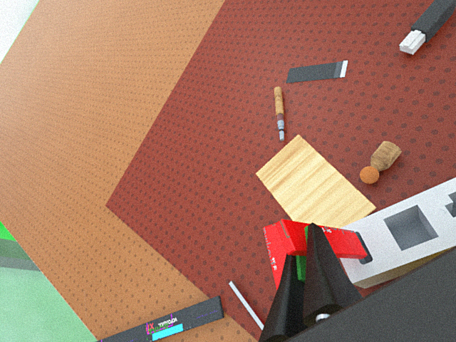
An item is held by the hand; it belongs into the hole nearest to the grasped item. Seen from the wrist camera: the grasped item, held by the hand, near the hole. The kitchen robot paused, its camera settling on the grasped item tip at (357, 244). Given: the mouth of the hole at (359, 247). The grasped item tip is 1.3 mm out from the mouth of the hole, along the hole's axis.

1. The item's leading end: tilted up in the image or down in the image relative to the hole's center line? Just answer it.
up
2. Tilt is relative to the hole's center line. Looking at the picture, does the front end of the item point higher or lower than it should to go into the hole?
higher
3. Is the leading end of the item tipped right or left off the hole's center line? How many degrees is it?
right, 18.8°
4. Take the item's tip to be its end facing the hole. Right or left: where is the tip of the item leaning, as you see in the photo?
right
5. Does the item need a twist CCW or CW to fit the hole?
It needs a 3.2° twist CW.
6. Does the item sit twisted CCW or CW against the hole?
It sits twisted 3.2° CCW.
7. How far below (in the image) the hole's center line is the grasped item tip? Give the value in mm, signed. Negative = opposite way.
-2
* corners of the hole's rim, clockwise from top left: (346, 235), (358, 230), (374, 260), (361, 265)
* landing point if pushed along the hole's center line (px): (358, 245)
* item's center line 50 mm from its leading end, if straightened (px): (336, 225)
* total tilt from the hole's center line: 19.4°
